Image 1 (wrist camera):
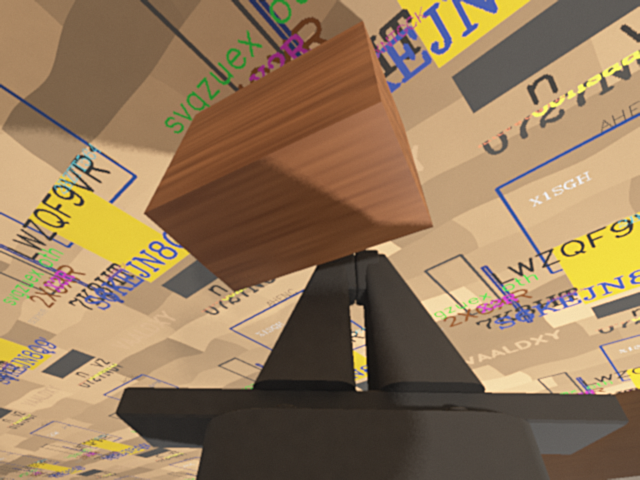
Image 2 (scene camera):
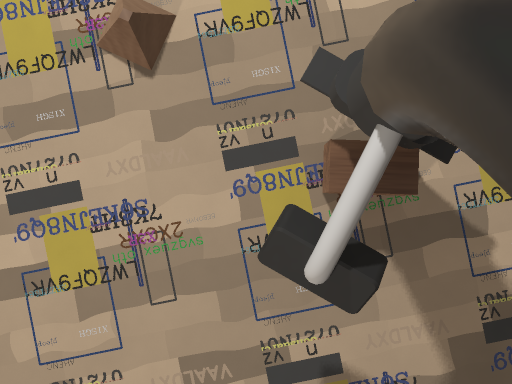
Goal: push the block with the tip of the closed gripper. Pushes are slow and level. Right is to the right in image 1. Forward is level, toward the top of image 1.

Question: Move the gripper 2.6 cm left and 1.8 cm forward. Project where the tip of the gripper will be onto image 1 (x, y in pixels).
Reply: (268, 216)

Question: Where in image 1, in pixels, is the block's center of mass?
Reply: (296, 162)

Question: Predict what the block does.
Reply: It slides, and turns clockwise by about 30° (seen from above).
